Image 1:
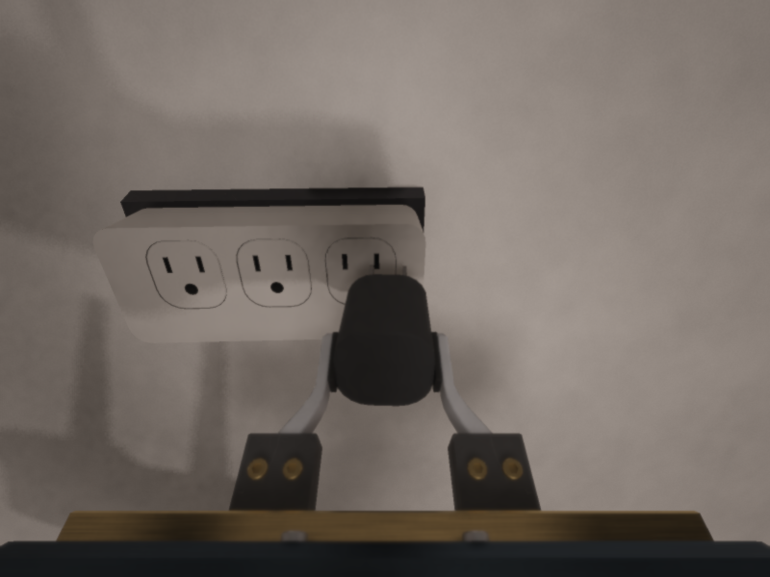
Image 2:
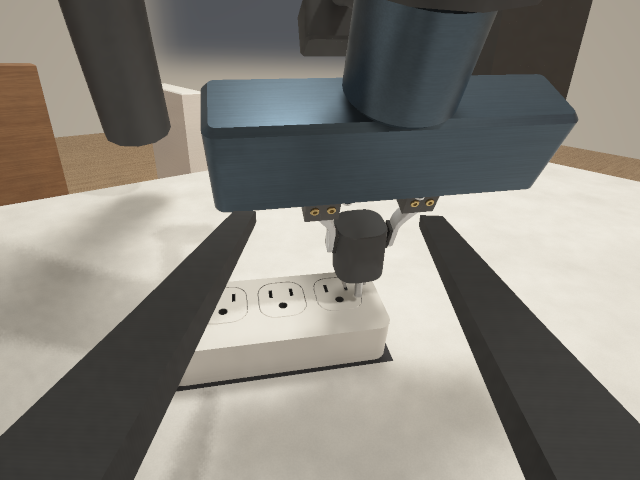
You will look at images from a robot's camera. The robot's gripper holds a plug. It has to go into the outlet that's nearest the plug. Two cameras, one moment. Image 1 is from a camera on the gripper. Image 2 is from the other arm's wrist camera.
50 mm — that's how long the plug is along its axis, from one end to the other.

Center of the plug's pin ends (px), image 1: (388, 283)
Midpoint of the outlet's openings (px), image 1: (361, 273)
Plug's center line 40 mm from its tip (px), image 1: (385, 349)
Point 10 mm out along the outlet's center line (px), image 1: (360, 284)
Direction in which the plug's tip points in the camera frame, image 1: [0.03, -0.51, 0.86]
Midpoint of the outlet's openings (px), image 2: (337, 293)
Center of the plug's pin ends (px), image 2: (355, 288)
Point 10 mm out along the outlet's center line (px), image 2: (338, 280)
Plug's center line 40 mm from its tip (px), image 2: (359, 237)
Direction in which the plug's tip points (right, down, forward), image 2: [-0.01, 0.81, 0.59]
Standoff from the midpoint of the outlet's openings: 4.3 mm
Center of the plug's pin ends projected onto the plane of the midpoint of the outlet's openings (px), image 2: (354, 294)
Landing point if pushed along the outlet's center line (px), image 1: (387, 278)

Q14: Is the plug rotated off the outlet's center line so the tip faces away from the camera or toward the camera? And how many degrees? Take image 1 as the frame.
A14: Toward, 2°

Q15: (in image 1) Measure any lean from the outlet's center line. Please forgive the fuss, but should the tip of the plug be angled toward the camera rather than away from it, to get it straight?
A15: No

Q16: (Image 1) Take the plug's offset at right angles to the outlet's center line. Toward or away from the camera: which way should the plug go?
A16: Toward the camera

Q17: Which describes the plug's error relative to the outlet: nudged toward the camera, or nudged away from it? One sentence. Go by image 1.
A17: It's nudged away from the camera.

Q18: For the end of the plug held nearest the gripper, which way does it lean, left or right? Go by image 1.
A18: left

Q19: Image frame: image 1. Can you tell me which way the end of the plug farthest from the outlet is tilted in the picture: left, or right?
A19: Left

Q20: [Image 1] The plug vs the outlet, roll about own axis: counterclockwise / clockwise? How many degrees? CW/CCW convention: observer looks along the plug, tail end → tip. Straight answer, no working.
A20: Clockwise, 1°

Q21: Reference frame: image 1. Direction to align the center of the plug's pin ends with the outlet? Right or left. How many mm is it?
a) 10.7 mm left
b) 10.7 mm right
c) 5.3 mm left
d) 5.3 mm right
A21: a

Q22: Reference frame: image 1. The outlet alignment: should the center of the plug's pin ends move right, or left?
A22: Left
